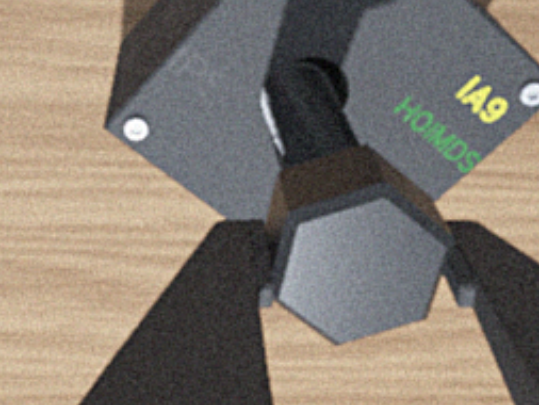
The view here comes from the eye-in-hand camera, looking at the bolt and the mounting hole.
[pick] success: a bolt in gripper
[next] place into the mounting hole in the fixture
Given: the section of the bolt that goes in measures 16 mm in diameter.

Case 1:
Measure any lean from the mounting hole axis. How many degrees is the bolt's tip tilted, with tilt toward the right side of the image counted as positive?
-2°
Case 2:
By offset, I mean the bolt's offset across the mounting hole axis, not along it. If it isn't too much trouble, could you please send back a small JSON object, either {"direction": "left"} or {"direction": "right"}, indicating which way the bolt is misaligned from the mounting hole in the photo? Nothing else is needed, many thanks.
{"direction": "left"}
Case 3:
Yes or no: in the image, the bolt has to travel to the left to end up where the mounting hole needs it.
No
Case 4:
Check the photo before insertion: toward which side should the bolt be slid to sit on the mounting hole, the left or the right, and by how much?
The right, 3 mm
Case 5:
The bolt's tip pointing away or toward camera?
away
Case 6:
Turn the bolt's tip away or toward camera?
toward
